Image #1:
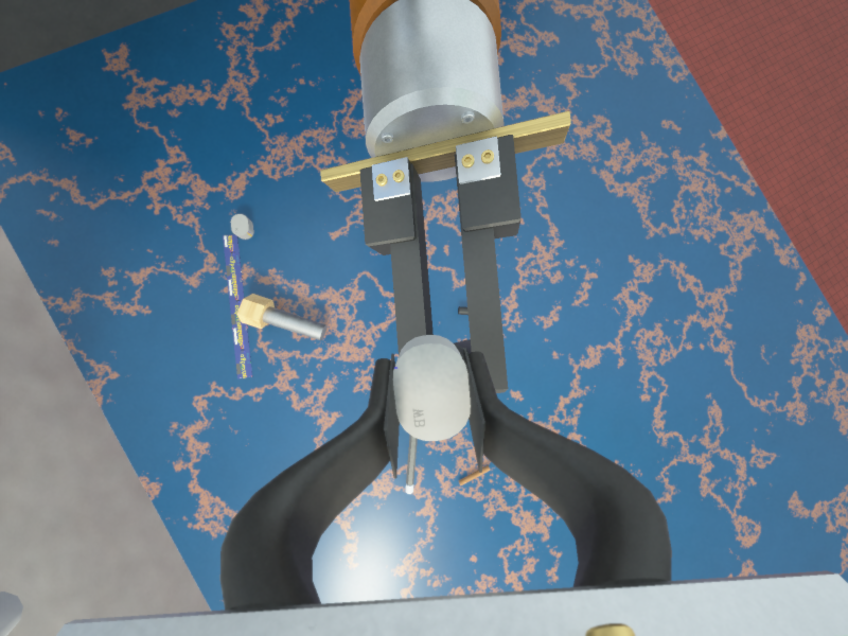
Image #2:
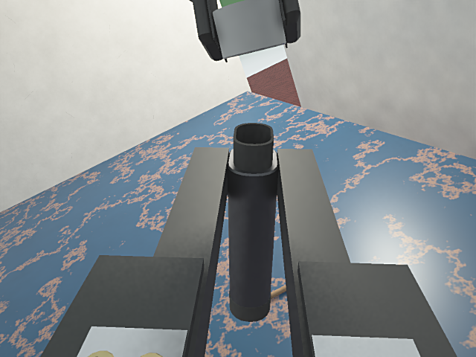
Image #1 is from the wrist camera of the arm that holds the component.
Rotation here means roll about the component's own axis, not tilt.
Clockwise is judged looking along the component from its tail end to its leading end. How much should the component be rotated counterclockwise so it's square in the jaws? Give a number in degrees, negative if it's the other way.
-2
